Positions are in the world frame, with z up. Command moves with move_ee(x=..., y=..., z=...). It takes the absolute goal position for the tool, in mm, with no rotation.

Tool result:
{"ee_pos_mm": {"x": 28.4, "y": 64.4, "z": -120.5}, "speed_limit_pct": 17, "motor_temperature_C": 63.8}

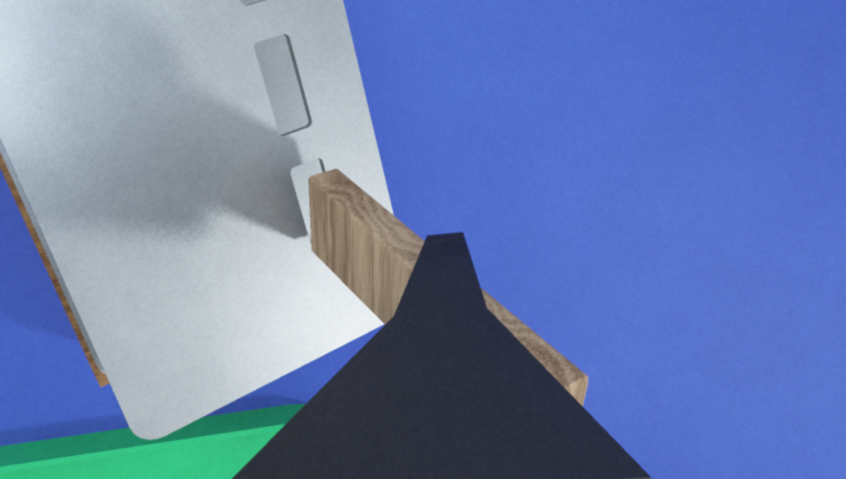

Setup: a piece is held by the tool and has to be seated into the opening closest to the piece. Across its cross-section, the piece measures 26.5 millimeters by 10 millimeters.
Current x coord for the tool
28.4 mm
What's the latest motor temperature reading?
63.8 C
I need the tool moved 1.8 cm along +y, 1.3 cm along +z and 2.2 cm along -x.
move_ee(x=6.4, y=82.4, z=-107.5)
